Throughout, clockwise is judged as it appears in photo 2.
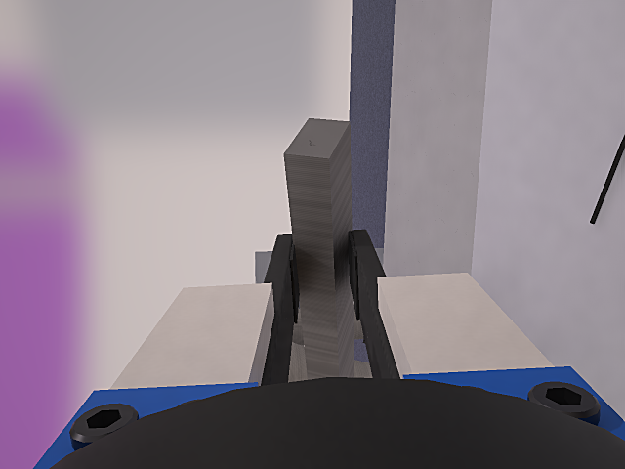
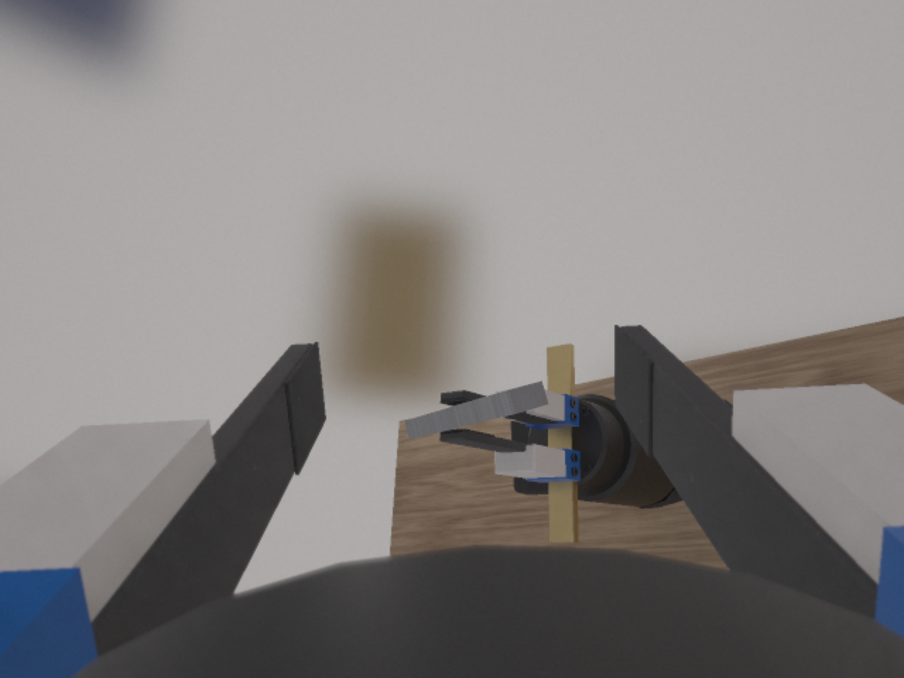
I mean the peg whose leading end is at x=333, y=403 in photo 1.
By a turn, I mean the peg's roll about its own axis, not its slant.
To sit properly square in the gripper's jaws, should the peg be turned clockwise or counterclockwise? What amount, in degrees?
19° clockwise
